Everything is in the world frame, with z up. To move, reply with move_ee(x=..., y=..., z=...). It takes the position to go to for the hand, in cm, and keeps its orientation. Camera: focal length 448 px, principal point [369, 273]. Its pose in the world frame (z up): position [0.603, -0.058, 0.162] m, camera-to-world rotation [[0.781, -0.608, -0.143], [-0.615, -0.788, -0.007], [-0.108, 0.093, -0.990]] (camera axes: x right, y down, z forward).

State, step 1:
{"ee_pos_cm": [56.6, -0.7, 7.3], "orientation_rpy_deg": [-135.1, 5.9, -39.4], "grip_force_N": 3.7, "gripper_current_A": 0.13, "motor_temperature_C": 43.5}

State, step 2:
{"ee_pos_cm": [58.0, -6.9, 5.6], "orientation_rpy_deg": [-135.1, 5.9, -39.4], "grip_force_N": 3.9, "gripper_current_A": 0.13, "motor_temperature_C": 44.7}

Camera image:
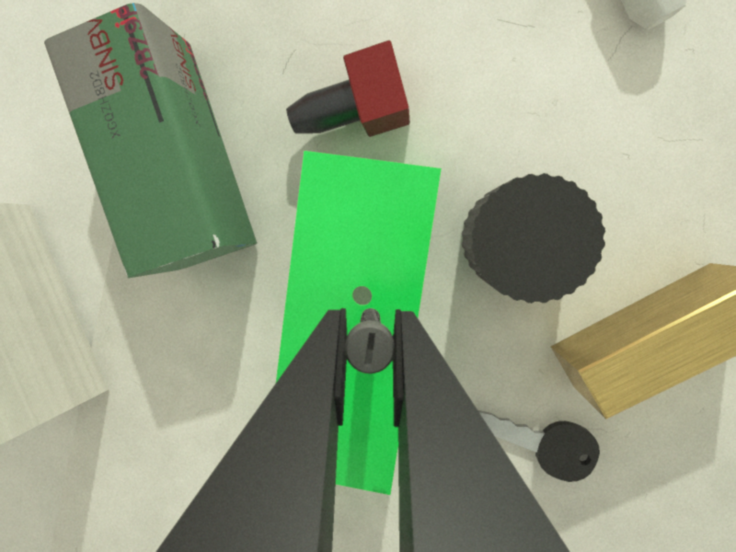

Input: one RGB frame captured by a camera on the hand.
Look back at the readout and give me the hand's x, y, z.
[58.0, -6.9, 5.6]
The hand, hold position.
move_ee(x=58.0, y=-6.9, z=5.6)
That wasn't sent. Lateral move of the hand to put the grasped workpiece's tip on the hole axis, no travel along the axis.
move_ee(x=58.1, y=-6.2, z=5.6)
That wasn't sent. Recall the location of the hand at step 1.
[56.6, -0.7, 7.3]
